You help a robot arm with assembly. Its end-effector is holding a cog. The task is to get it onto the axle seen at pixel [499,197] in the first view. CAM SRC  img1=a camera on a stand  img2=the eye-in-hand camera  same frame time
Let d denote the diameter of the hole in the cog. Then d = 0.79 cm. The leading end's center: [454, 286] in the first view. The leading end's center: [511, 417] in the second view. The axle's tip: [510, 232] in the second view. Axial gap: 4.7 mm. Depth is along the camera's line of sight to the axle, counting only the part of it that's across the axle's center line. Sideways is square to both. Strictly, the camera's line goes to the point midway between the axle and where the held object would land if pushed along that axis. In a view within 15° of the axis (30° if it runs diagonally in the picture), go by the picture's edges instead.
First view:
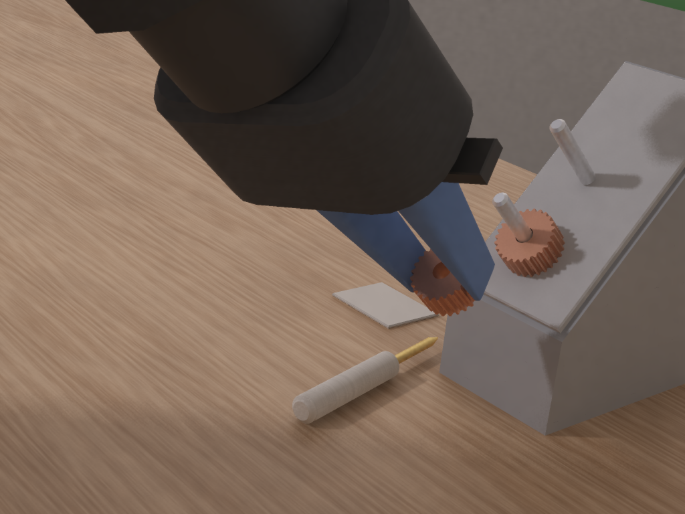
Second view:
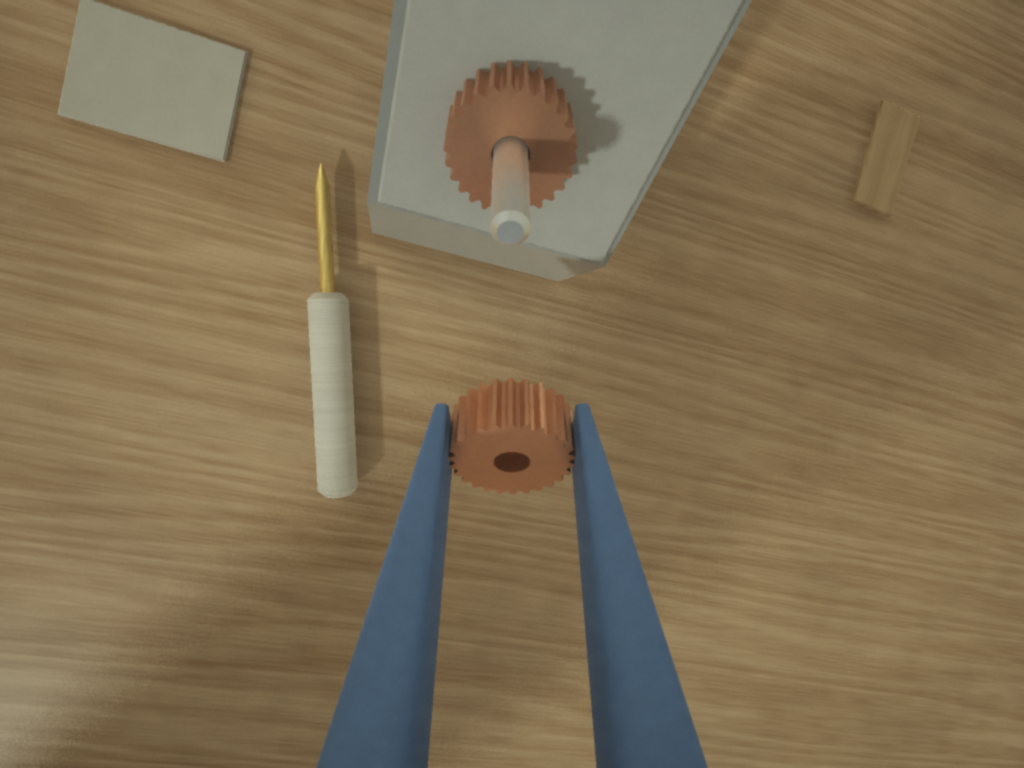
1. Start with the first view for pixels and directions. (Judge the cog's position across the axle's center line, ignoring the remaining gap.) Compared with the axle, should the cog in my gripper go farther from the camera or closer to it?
It should go farther from the camera.

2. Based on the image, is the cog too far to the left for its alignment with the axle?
Yes

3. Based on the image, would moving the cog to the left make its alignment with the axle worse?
Yes
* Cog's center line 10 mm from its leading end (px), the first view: [443, 272]
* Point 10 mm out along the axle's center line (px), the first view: [489, 183]
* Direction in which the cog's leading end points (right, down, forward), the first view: [0.48, 0.54, 0.69]
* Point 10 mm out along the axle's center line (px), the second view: [510, 269]
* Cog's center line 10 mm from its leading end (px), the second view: [511, 455]
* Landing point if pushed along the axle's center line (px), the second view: [511, 401]
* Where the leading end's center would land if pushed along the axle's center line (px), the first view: [459, 292]
